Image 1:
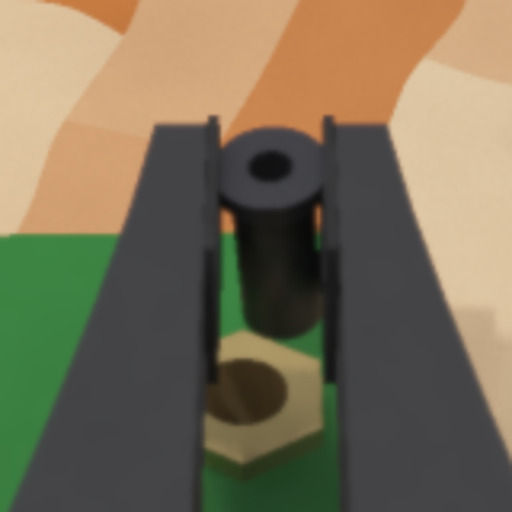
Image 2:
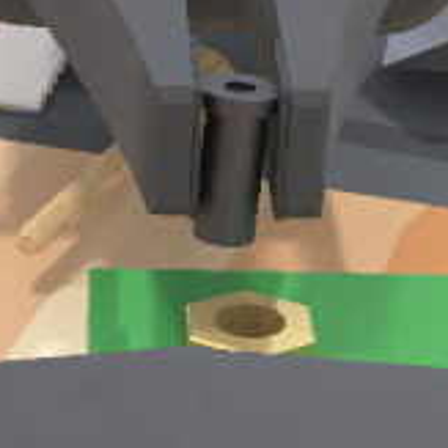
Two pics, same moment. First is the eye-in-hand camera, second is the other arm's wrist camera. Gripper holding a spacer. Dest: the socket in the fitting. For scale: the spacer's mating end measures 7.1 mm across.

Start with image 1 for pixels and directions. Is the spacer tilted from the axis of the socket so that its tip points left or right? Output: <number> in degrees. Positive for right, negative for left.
3.4
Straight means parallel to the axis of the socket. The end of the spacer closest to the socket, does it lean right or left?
It leans right.
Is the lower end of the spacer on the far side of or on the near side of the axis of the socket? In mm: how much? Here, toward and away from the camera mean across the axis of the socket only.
near side, 0.3 mm
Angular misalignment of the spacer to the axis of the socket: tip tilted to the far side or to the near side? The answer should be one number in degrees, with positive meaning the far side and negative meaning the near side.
4.1
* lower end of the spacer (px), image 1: (282, 309)
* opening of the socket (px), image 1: (242, 391)
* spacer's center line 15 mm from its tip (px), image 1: (272, 189)
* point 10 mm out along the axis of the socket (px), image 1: (241, 312)
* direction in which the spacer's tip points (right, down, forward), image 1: [0.06, 0.72, 0.69]
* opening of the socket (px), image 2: (250, 320)
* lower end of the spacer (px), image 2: (223, 235)
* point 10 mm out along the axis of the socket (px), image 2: (254, 242)
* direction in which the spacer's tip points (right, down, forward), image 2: [-0.10, 0.93, 0.36]
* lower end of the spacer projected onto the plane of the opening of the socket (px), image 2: (218, 319)
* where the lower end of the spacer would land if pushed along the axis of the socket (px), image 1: (282, 393)
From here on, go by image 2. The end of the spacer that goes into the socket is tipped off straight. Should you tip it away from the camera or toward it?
away
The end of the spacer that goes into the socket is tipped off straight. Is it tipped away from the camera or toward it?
toward
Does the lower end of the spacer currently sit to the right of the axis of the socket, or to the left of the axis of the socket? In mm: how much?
left, 3.6 mm
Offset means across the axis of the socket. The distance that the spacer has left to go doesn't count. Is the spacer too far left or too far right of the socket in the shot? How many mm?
Left, 3.6 mm
